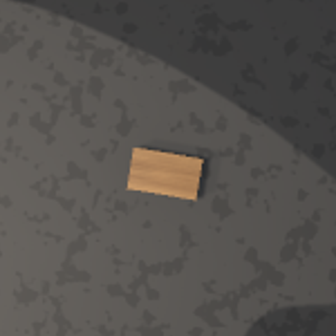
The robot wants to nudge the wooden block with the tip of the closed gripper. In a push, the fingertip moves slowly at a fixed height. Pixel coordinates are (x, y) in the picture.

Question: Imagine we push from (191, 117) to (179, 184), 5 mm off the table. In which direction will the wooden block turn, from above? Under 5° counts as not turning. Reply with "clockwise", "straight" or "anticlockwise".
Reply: clockwise

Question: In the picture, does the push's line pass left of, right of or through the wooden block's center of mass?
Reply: Right of it

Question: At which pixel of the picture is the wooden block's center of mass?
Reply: (164, 174)

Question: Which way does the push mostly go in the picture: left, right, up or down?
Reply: down
